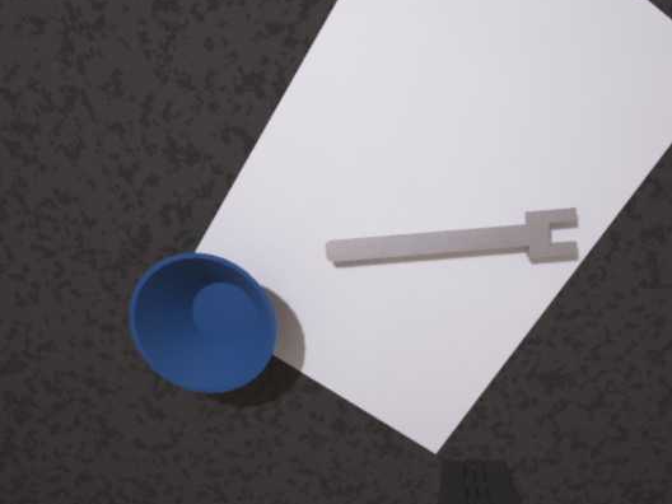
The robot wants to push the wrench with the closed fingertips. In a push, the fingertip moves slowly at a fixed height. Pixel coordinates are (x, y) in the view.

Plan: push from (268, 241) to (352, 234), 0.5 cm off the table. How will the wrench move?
It slides along with almost no turn.
